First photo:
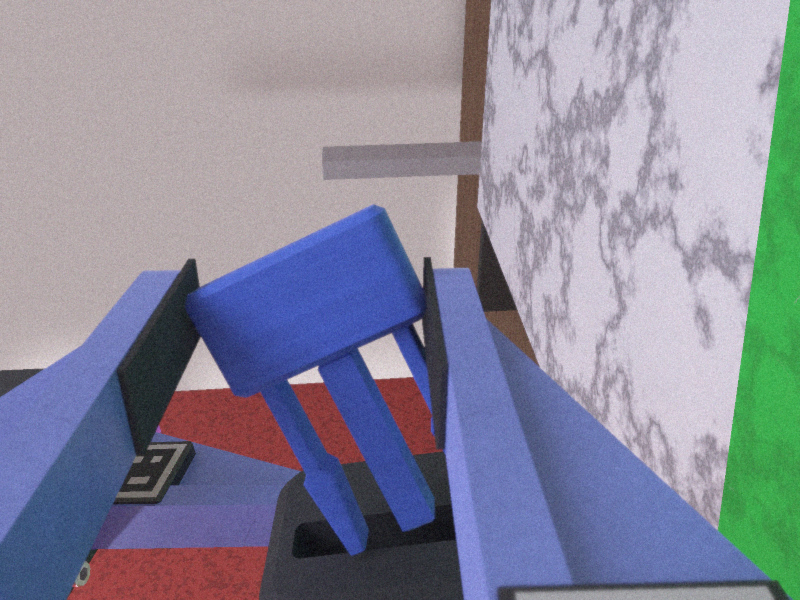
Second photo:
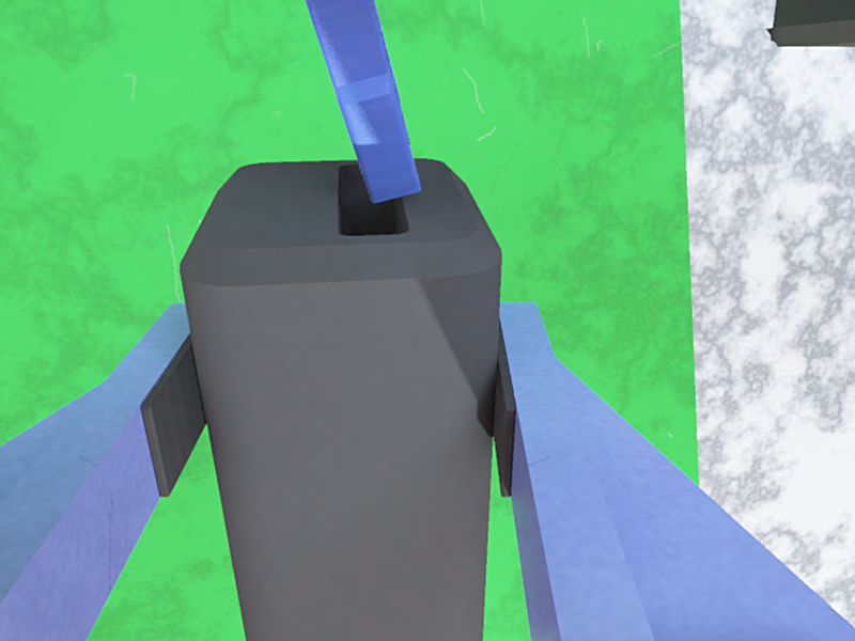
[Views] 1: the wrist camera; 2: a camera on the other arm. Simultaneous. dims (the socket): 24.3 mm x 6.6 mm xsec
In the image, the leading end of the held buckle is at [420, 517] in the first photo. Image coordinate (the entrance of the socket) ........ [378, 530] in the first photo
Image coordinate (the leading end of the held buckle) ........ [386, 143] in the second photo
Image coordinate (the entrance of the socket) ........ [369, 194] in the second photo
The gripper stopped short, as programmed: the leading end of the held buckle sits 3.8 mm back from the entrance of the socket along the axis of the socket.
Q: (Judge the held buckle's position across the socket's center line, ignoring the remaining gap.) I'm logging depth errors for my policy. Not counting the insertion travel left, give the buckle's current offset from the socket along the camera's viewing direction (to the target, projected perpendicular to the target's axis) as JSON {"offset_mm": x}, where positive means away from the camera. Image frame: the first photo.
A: {"offset_mm": -3}
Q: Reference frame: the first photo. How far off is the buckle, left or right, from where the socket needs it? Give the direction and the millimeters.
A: 6 mm right
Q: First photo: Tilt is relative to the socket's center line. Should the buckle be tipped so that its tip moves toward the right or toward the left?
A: Its tip should move toward the left.
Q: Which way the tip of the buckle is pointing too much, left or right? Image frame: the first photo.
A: It points too much to the right.
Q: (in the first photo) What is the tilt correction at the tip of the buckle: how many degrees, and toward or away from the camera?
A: 16° away from the camera
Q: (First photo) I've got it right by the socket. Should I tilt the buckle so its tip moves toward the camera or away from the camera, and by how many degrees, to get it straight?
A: Tip away from the camera, 16°
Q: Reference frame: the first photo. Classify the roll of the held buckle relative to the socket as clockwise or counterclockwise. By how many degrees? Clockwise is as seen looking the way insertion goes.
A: 0°
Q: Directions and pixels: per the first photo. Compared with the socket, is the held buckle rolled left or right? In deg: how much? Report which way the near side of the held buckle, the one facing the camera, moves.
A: 0°
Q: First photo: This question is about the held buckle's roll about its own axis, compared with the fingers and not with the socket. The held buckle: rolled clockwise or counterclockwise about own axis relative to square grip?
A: Clockwise
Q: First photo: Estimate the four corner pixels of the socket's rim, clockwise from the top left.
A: [296, 523], [462, 503], [467, 538], [290, 559]
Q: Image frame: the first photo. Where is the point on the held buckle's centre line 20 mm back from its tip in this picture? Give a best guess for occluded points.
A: [354, 390]
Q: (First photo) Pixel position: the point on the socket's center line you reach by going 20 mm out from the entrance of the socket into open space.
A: [355, 416]
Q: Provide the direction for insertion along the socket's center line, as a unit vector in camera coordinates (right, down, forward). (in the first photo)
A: [0.13, 0.88, 0.46]
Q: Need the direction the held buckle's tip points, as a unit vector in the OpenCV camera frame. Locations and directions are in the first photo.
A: [0.43, 0.88, 0.20]
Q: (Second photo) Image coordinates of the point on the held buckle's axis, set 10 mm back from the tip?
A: [361, 58]
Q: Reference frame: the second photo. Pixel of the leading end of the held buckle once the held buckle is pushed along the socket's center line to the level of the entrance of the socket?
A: [387, 177]
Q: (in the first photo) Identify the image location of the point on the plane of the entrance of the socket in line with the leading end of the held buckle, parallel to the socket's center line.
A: [423, 537]
